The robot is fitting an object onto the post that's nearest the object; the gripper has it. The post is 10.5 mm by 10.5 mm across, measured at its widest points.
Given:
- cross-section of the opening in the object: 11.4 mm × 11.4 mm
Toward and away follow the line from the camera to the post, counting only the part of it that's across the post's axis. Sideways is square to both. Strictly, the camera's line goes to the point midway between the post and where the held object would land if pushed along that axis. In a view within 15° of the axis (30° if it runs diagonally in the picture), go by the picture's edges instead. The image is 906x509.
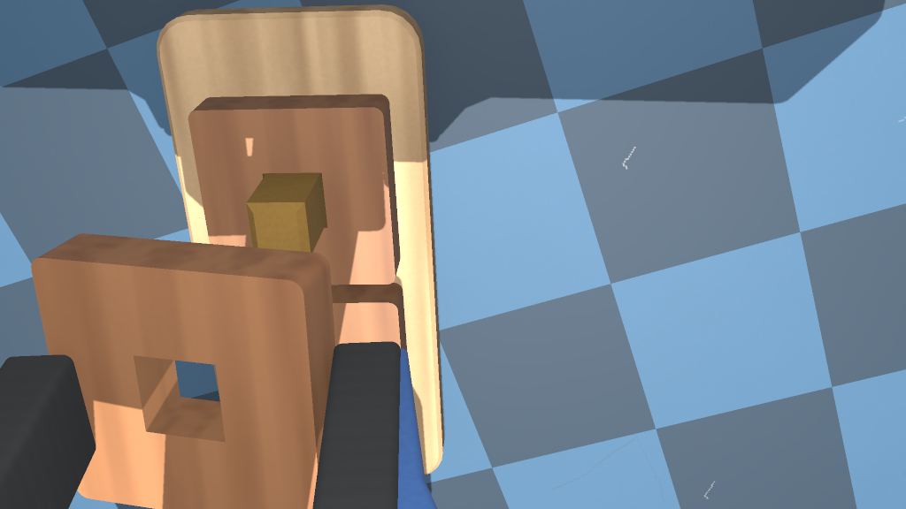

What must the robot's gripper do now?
Tilt the object's tail end 10 degrees to the right, pivoting on its leading end. Shift the object 1 mm to the left and 1 mm toward the viewer. Then guide it straight on.
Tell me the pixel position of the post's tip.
[277, 232]
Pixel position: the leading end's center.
[212, 365]
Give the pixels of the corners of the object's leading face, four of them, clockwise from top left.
[72, 231], [330, 252], [346, 492], [114, 460]
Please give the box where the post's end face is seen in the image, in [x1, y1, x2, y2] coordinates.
[253, 213, 300, 252]
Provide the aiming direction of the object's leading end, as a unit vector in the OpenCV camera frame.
[0.23, -0.37, 0.90]
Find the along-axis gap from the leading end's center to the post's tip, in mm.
41
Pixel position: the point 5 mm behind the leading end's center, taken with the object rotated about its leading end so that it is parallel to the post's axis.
[201, 386]
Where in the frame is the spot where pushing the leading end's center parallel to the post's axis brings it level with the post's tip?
[282, 238]
